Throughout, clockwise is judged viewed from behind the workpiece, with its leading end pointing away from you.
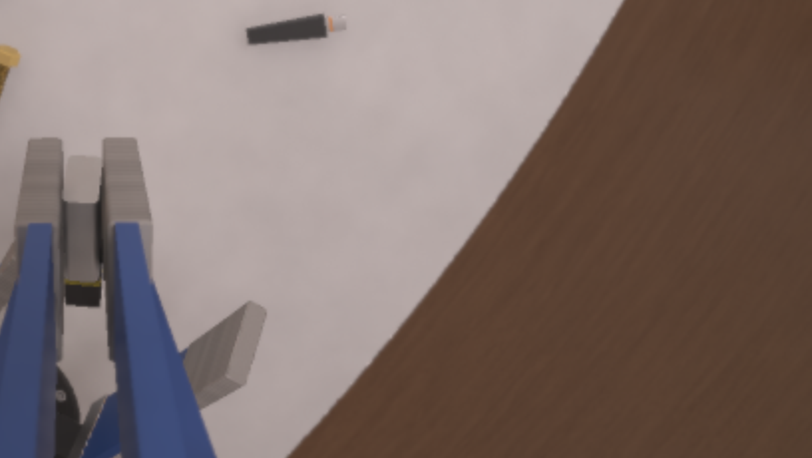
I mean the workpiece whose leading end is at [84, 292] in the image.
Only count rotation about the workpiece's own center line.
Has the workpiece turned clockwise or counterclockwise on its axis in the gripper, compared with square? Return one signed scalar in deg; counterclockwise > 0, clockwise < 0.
-6
